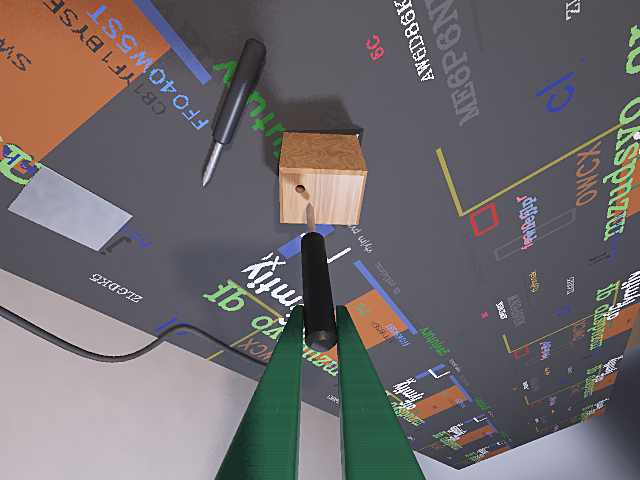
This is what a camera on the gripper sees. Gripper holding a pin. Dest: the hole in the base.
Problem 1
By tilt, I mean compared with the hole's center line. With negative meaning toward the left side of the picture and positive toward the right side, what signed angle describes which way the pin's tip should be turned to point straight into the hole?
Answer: +2.2°
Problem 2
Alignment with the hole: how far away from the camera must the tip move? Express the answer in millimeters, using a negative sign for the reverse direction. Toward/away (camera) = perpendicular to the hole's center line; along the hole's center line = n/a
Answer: -7.7
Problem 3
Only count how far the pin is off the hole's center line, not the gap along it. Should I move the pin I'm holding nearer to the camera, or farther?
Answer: I should move it nearer.
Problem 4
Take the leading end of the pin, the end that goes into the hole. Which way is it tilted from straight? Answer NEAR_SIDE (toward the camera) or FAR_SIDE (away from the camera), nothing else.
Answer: FAR_SIDE
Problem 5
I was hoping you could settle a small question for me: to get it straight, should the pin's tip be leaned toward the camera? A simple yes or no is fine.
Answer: Yes
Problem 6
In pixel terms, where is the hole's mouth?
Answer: (300, 189)
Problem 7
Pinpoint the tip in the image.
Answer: (309, 202)
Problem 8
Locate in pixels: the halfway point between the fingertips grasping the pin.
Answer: (319, 308)
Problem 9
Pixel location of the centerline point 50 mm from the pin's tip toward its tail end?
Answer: (314, 262)
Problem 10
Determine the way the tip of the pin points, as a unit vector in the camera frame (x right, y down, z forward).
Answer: [-0.07, -0.61, 0.79]
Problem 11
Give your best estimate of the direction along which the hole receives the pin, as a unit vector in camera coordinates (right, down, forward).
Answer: [-0.03, -0.65, 0.76]
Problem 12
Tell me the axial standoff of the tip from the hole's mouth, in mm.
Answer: 1.7 mm
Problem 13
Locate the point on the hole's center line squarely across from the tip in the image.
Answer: (300, 190)
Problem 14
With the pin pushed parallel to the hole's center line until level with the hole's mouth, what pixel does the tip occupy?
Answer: (309, 201)
